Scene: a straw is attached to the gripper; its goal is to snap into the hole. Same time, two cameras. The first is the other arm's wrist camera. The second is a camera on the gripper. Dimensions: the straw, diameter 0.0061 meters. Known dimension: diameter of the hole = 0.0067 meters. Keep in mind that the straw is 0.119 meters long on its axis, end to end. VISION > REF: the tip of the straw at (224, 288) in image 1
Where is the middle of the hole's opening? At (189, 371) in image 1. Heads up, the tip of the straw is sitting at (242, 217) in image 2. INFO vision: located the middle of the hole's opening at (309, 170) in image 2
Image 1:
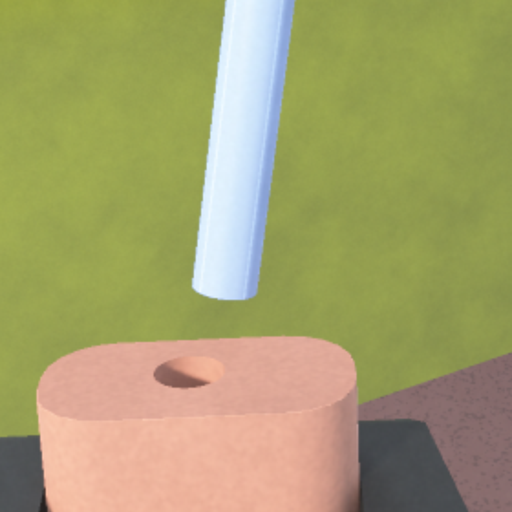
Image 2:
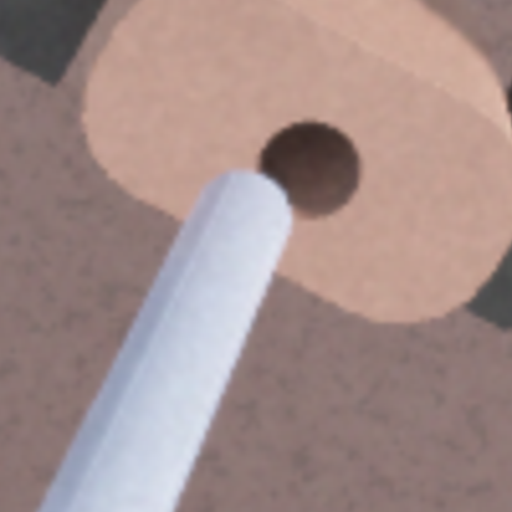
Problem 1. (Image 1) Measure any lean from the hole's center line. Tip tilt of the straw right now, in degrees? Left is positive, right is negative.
+10°
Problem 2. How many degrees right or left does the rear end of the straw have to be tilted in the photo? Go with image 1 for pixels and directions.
10° left.
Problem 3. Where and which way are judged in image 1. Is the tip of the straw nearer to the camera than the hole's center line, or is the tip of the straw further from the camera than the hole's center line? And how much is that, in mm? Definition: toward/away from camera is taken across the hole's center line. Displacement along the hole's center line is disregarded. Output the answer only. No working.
2.5 mm further
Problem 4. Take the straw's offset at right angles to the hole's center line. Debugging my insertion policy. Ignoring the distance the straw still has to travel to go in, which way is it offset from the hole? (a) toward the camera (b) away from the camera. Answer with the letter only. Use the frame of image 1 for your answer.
b
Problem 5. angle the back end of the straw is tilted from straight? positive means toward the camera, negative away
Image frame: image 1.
-3°
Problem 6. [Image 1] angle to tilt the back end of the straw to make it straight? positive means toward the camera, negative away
+3°
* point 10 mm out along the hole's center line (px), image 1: (183, 271)
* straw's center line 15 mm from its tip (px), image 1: (244, 133)
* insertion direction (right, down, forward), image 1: [0.03, 0.96, 0.28]
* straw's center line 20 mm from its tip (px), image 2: (192, 325)
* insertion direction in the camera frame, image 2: [0.00, -0.34, 0.94]
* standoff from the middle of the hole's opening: 7.1 mm
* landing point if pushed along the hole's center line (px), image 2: (239, 179)
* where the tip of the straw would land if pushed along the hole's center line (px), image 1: (228, 357)
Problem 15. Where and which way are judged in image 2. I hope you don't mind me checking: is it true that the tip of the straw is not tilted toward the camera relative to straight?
Yes
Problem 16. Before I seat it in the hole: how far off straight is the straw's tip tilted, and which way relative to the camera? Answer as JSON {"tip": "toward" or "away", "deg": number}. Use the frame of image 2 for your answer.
{"tip": "away", "deg": 3}
